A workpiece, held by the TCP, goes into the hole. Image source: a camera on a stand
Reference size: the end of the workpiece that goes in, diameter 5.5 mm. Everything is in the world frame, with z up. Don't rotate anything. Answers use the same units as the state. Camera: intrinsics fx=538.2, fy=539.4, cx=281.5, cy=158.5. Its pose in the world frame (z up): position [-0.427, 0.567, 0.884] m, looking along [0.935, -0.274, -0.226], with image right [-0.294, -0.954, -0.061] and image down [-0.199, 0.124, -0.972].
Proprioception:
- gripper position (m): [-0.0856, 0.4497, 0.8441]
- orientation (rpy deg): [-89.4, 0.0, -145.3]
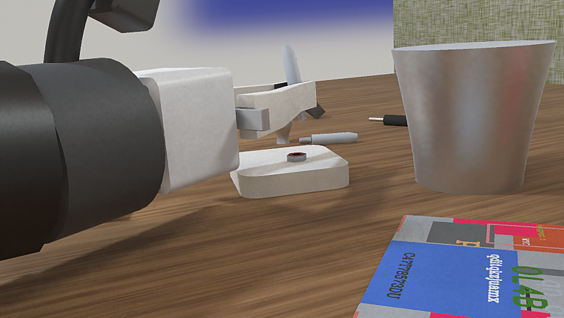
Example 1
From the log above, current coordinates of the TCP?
[-0.0856, 0.4497, 0.8441]
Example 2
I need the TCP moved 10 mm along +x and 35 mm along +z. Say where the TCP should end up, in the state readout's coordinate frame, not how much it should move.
[-0.0756, 0.4497, 0.8791]
